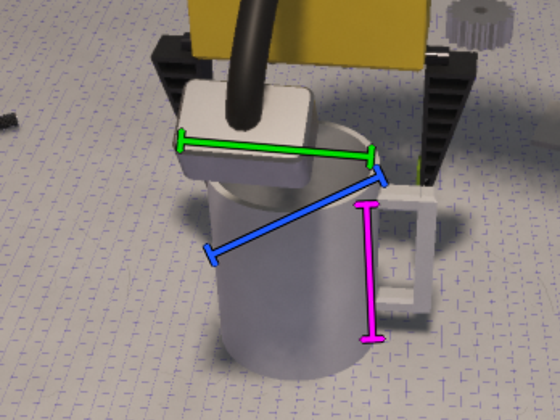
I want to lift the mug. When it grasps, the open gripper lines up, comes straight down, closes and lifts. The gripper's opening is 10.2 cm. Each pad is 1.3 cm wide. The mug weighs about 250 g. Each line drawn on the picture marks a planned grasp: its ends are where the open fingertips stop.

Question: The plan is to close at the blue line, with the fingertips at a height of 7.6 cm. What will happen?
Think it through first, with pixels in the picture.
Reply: Open fingertips: (210, 255) and (380, 175)
Way in: clear.
The fingers overlap it by 2.5 cm from their tips.
Width at the pads: 8.0 cm
Once gripped, the pads press on it head-on.
Weight: about 250 g
Center of mass: (308, 261), 0.4 cm horizontally from the middle of where it's gripped
The pads can hold that.
Answer: It's held firmly, and lifts cleanly.
